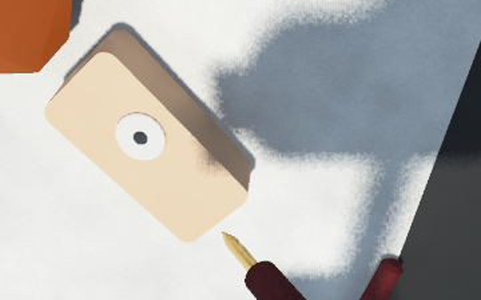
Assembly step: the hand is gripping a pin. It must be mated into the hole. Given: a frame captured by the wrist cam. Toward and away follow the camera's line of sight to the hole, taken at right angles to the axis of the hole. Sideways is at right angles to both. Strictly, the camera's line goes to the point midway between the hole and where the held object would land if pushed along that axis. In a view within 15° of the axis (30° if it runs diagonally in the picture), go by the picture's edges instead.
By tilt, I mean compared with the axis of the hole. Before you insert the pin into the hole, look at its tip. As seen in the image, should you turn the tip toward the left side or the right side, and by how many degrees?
The right side, 28 degrees
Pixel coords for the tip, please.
(222, 232)
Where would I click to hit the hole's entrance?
(140, 138)
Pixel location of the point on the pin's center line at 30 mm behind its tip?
(267, 283)
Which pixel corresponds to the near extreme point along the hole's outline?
(142, 131)
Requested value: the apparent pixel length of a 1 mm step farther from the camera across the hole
2.6
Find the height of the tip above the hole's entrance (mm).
38.9 mm
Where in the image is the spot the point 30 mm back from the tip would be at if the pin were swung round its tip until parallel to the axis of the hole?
(211, 291)
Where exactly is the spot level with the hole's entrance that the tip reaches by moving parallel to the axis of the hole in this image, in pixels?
(234, 172)
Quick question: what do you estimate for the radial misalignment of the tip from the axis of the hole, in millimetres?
33.7 mm
